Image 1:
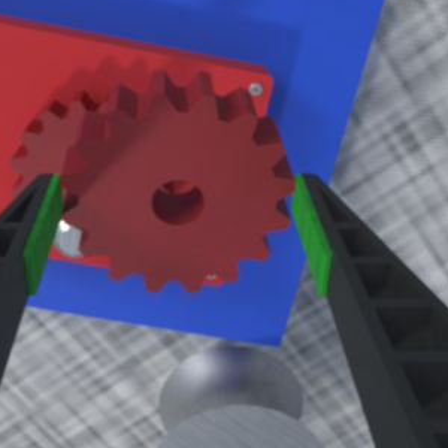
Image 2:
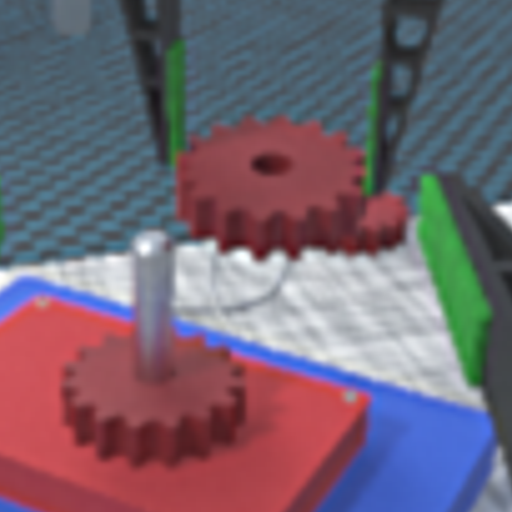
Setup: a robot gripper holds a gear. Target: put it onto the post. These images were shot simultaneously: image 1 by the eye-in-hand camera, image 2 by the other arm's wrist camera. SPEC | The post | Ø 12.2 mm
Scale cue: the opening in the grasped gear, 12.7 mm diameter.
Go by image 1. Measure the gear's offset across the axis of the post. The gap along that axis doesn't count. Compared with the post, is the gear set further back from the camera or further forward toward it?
Further forward
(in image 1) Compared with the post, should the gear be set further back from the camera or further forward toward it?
Further back
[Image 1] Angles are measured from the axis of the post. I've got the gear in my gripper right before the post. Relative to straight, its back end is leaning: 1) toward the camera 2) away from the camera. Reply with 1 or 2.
2
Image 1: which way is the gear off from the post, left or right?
right
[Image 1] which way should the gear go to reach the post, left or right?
left
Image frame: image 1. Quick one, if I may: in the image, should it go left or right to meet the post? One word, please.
left
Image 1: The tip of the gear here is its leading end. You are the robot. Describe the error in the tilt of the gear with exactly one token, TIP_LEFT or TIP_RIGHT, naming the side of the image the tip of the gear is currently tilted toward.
TIP_LEFT
